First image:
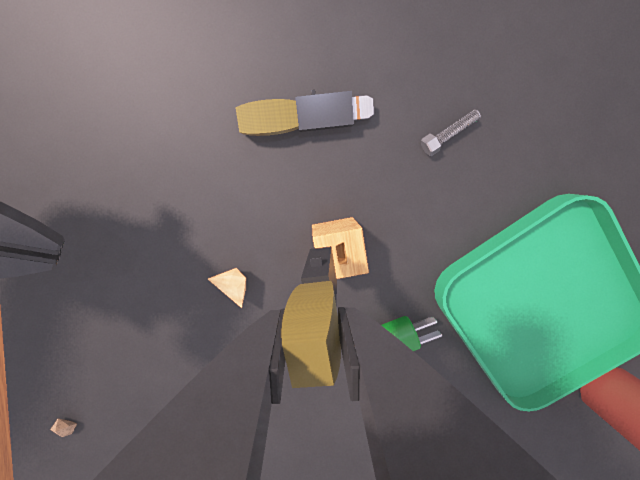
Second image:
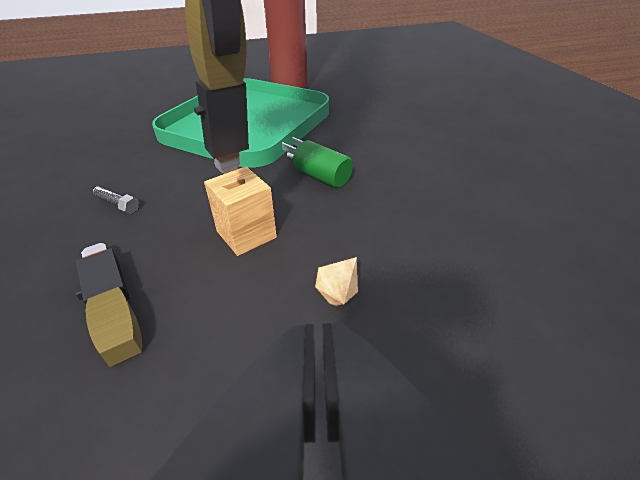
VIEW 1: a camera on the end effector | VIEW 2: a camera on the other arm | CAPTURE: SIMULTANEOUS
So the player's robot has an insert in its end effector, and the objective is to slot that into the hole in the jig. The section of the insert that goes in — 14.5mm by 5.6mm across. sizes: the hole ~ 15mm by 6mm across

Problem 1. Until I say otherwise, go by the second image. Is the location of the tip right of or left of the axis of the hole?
left
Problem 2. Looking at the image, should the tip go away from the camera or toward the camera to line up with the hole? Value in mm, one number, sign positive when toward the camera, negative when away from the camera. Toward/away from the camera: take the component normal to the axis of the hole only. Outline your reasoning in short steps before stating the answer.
The second image: tip at [229, 170], hole at [235, 183]
The first image: tip at [325, 256], hole at [341, 254]
Let g be the gap along the axis, d the offset away from the second image's camera, and s the offset to the right in the second image
s ≈ -2.1 mm
In the second image it looks 8.3 mm out along the axis: 0.84 g + 0.54 d = 8.3
In the first image it looks -9.4 mm across the axis (right is positive): 0.85 d - 0.52 s = -9.4
Solving: g = 17.8 mm, d = -12.3 mm
Final answer: -12.3
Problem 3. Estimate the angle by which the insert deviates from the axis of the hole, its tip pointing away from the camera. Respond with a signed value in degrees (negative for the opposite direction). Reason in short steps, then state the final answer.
Tip at [229, 170]
50 mm back along its center line: [221, 85]
If it were straight, that would be at [211, 82]
The difference has a component of 3.4 px toward the camera
At about 0.72 px/mm, that's 3.4 / 0.72 = 4.7 mm
Its tail end leans asin(4.7 / 50) = 5° that way, so its tip points away from the camera
Final answer: 5
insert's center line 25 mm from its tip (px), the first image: [322, 273]
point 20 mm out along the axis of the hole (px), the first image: [345, 264]
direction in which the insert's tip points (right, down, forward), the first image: [0.09, -0.30, 0.95]
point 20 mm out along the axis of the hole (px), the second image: [229, 155]
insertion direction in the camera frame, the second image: [0.01, 0.74, 0.67]
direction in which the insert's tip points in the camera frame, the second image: [-0.10, 0.69, 0.71]
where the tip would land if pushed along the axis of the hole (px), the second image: [234, 195]
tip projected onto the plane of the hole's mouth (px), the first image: [323, 248]
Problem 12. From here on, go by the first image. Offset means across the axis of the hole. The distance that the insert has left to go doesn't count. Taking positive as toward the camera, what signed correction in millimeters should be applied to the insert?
-7.4 mm
